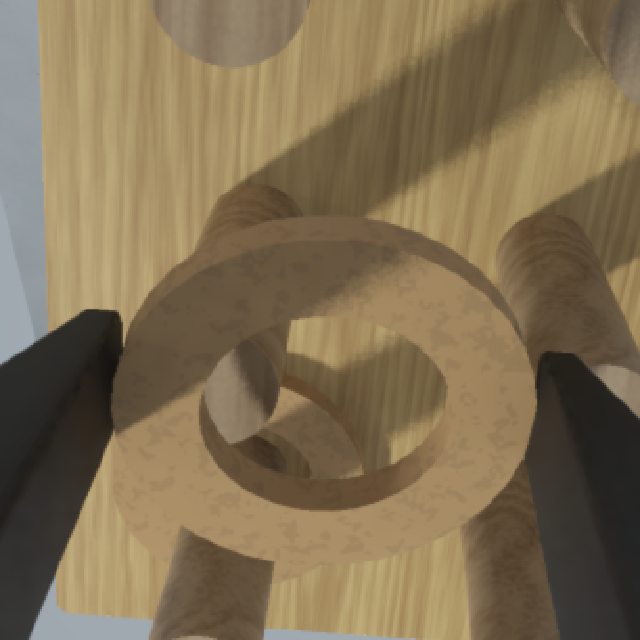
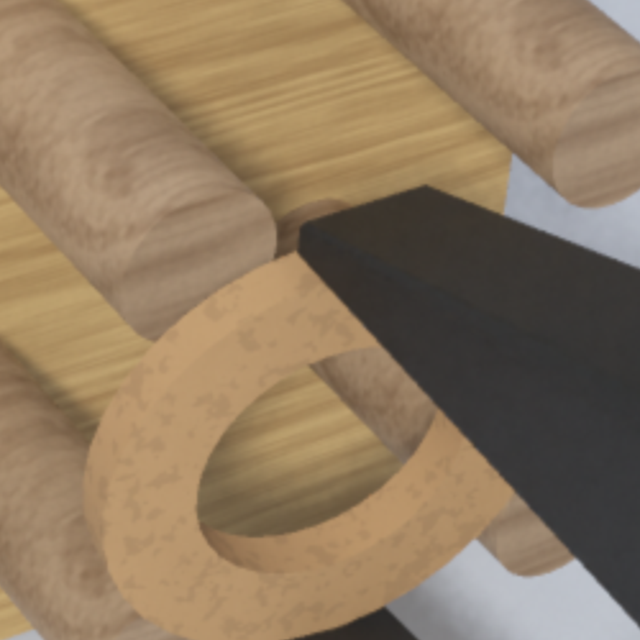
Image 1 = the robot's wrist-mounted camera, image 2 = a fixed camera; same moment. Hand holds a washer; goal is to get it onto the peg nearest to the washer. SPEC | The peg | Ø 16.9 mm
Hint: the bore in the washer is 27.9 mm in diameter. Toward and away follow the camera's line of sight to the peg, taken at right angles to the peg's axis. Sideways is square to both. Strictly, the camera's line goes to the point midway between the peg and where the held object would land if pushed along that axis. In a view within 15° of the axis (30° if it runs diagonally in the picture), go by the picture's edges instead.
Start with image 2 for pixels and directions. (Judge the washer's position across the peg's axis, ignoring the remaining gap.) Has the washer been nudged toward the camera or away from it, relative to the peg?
Away from it

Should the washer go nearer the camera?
Yes
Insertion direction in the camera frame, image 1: [-0.02, -0.41, 0.91]
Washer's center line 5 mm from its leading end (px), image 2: (332, 460)
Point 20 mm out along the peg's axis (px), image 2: (315, 388)
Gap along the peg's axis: 0.99 cm
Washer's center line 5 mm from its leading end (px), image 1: (327, 419)
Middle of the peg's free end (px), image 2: (199, 267)
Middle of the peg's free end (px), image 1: (210, 388)
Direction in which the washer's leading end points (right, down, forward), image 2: [-0.42, -0.60, 0.68]
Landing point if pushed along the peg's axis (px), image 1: (331, 347)
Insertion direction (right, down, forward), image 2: [-0.54, -0.52, 0.66]
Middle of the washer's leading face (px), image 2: (310, 426)
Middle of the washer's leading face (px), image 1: (327, 390)
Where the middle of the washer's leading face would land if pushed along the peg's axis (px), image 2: (254, 368)
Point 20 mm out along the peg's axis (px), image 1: (182, 485)

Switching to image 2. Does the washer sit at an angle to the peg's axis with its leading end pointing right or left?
Right

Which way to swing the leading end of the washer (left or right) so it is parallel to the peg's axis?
Left
